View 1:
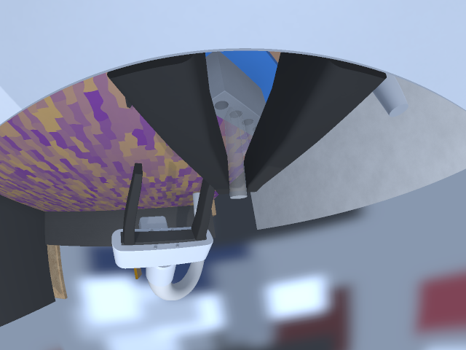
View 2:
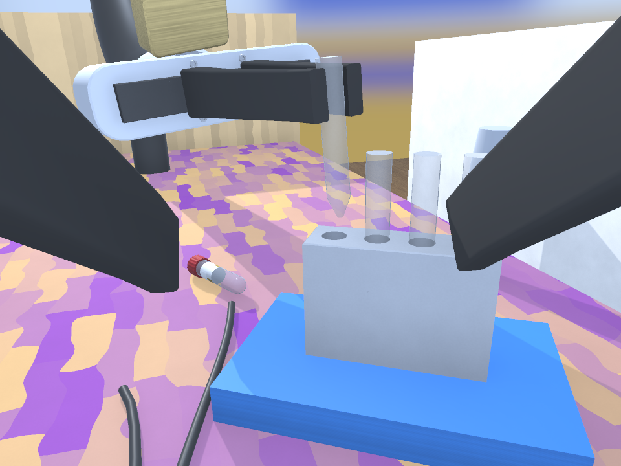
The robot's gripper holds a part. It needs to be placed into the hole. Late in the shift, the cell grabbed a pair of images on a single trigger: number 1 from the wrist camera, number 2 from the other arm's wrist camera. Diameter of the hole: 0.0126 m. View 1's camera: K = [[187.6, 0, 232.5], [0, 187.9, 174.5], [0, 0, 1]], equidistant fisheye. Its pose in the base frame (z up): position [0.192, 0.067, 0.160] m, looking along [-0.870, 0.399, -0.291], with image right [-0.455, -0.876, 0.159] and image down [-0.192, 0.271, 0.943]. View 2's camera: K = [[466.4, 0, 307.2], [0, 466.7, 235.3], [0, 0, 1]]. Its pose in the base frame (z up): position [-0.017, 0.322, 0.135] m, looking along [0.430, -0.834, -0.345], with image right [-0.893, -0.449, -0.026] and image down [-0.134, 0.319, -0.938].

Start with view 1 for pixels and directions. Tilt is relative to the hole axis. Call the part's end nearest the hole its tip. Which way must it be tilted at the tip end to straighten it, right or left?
left
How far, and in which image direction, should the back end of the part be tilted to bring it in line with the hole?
5° to the right
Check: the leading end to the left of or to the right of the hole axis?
right
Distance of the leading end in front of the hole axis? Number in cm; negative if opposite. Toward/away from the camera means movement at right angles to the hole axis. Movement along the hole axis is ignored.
0.35
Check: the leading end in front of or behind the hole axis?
in front
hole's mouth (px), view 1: (221, 105)
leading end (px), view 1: (230, 107)
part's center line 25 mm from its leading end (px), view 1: (233, 132)
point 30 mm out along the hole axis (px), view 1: (226, 133)
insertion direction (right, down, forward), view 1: [-0.16, -0.94, 0.29]
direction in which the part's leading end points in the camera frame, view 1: [-0.08, -0.95, 0.30]
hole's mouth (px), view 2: (334, 235)
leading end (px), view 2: (340, 216)
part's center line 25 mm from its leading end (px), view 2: (336, 168)
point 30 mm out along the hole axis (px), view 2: (333, 176)
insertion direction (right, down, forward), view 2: [0.03, 0.94, 0.35]
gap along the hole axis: 0.73 cm
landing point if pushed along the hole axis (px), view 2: (340, 230)
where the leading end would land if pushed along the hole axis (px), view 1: (229, 101)
